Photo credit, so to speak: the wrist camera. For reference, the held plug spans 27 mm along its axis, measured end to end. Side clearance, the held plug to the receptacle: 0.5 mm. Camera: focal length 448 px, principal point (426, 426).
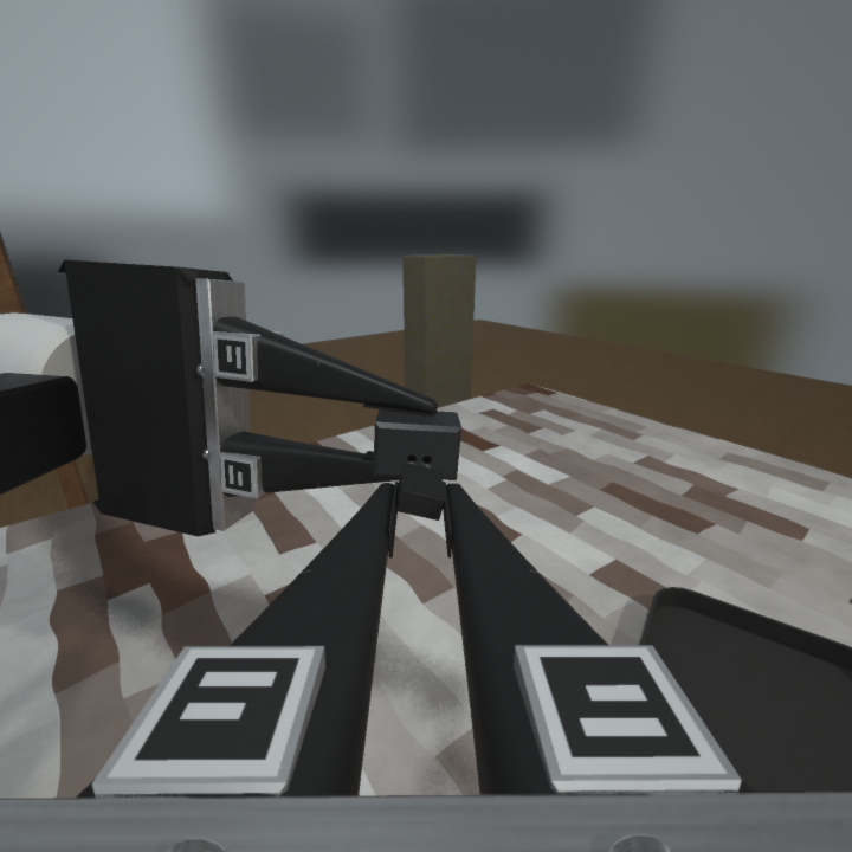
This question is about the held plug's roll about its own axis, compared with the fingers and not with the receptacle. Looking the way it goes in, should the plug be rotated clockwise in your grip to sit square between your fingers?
No
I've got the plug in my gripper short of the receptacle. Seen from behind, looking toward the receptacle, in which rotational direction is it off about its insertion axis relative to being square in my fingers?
Clockwise
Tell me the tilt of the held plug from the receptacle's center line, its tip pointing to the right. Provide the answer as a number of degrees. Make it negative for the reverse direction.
-1
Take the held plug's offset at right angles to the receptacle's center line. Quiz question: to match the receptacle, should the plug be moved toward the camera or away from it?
Away from it
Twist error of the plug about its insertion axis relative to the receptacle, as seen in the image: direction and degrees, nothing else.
clockwise 11°
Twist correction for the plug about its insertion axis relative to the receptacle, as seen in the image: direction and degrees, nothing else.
counterclockwise 11°
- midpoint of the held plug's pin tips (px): (419, 466)
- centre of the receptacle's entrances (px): (419, 460)
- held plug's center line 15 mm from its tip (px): (420, 486)
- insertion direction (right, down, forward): [-0.01, -0.28, 0.96]
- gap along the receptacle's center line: 11.6 mm
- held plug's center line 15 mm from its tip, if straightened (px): (419, 486)
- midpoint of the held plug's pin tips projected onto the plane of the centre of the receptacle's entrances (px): (419, 453)
